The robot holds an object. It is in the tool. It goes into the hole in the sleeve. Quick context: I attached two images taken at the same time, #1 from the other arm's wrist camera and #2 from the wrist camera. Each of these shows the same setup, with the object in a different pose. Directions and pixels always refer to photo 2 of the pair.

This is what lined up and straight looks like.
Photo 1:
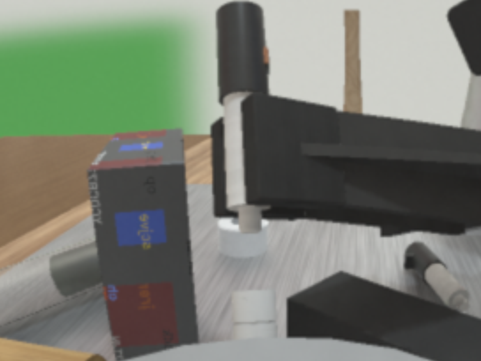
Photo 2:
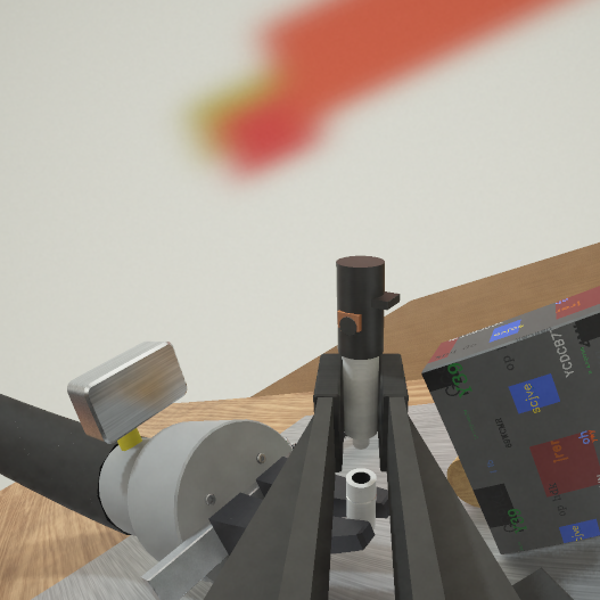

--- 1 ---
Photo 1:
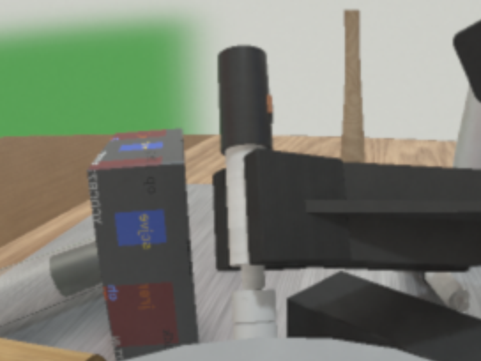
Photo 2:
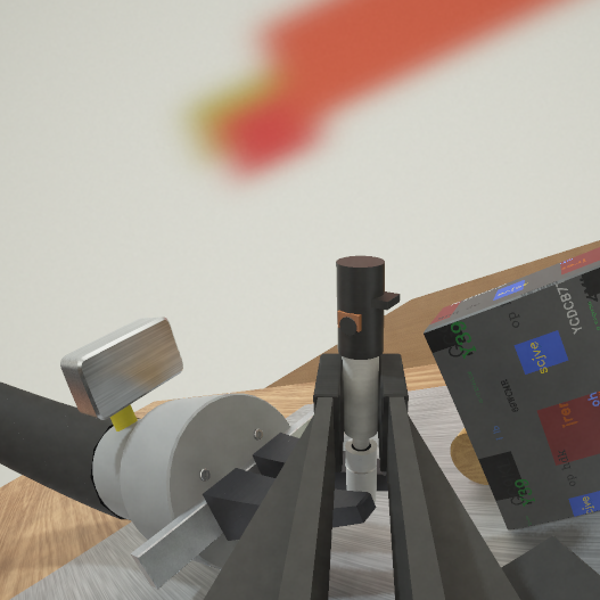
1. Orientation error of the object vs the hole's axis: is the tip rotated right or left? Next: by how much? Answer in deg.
0.2° left

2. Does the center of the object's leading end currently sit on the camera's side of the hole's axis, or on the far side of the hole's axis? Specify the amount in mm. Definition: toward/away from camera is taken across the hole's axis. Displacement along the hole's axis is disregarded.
0 mm

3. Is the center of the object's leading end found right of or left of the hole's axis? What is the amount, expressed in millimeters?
0 mm

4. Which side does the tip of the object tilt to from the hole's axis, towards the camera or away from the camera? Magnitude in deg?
0.0°

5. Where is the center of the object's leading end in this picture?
[361, 445]

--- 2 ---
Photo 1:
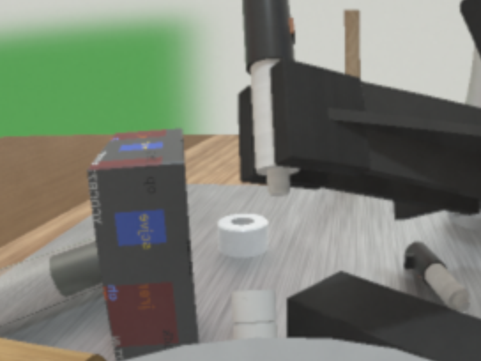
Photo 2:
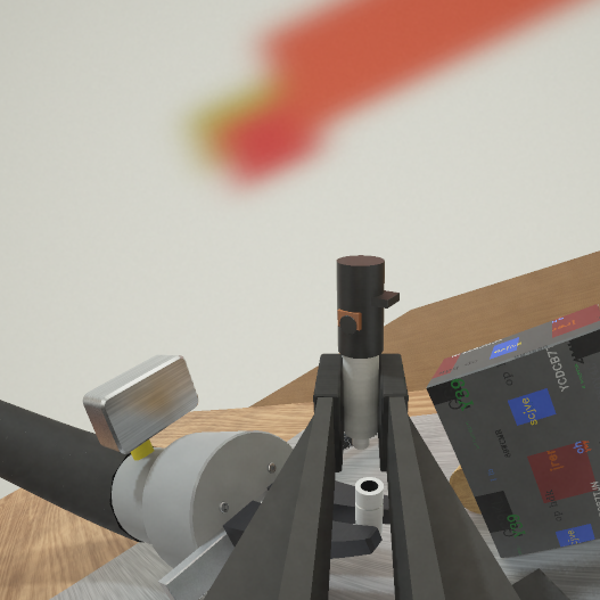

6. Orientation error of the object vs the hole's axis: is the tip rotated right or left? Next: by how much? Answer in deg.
0.0°

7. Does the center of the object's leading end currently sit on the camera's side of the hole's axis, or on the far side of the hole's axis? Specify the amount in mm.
7 mm to the camera's side

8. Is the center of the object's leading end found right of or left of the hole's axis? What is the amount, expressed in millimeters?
3 mm left

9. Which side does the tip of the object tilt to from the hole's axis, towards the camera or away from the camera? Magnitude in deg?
0.0°

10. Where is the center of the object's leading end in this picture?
[361, 445]

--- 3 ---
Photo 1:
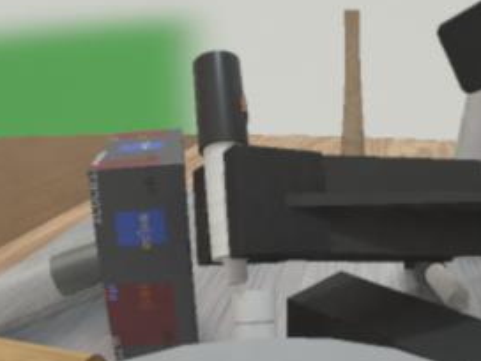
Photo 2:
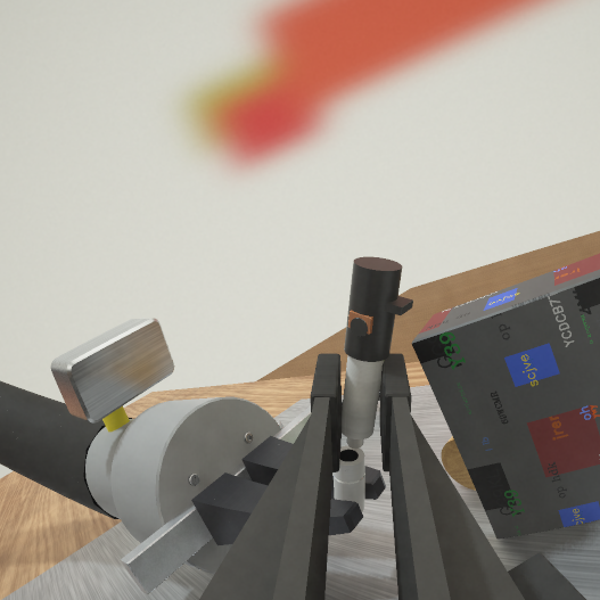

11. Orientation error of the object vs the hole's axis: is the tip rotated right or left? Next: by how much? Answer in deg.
6.4° left

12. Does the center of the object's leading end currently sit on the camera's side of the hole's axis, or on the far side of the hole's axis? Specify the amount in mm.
3 mm to the far side

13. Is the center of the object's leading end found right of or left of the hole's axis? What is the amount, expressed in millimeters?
2 mm right

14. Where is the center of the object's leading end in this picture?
[354, 444]

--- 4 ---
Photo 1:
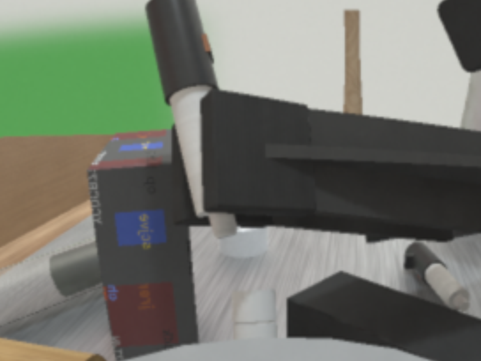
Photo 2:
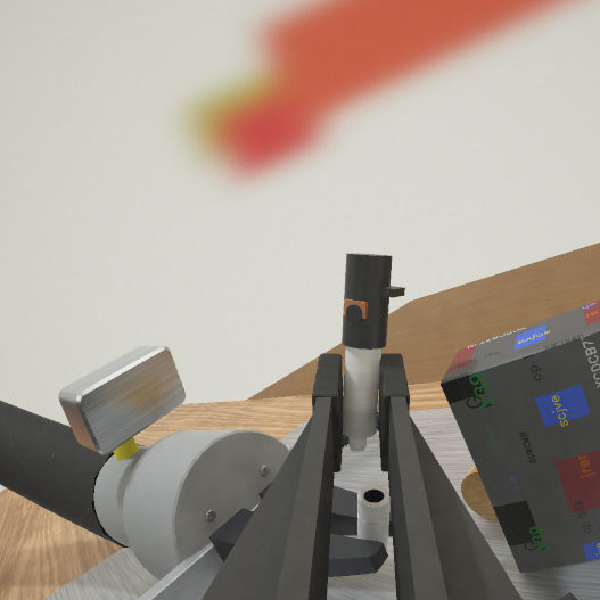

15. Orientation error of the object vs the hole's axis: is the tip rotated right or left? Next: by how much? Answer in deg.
3.4° left

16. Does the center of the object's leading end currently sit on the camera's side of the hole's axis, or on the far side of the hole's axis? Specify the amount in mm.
9 mm to the far side

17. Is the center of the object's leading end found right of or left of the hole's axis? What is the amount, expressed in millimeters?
5 mm left

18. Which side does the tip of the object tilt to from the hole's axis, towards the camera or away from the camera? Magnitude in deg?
11.3° towards

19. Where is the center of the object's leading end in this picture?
[357, 448]
